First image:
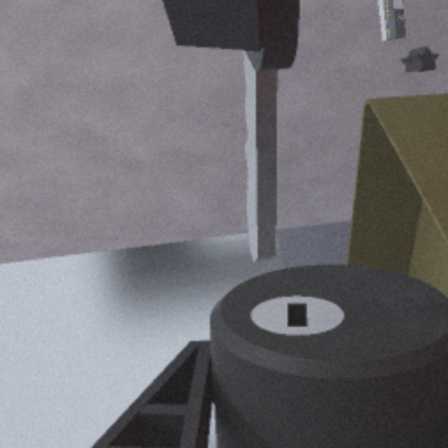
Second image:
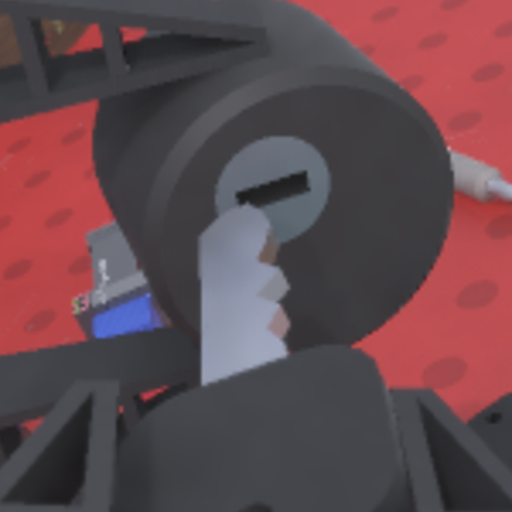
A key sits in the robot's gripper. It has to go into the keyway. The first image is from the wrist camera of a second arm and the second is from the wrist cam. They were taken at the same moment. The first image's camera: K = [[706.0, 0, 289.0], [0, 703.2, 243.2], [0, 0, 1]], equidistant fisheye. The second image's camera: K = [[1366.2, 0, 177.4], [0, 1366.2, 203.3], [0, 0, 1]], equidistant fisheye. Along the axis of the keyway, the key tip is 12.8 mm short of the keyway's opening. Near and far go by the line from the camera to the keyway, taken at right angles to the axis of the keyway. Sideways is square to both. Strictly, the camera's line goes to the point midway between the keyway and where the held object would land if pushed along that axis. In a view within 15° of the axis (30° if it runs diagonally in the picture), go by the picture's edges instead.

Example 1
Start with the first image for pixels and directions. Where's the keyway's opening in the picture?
(297, 314)
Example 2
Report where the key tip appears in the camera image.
(261, 255)
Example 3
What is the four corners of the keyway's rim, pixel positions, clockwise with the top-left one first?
(287, 303), (306, 303), (307, 327), (287, 327)
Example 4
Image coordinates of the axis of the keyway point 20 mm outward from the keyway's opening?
(297, 194)
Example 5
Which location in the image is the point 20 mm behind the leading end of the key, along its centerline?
(260, 131)
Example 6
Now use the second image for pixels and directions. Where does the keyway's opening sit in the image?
(273, 191)
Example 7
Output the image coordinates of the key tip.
(240, 216)
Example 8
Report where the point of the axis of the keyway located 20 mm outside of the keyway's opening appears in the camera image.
(330, 265)
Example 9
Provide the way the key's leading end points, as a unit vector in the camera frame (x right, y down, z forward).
[0.01, -0.50, 0.87]
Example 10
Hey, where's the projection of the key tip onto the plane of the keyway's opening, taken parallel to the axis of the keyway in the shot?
(209, 171)
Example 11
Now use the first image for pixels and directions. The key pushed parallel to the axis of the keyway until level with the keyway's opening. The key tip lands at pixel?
(262, 334)
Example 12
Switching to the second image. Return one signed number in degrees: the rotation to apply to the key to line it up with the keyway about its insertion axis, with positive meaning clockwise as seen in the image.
12.7
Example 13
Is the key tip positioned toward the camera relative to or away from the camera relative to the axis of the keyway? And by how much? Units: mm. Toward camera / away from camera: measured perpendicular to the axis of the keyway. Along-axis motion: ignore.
8 mm toward
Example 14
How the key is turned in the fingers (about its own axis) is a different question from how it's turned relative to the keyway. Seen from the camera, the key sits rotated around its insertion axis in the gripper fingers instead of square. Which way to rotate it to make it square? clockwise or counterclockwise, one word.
clockwise
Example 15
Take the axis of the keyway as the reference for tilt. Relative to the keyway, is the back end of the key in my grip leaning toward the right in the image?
No
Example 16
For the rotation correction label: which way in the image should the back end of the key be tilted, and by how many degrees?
Right, 15.3°
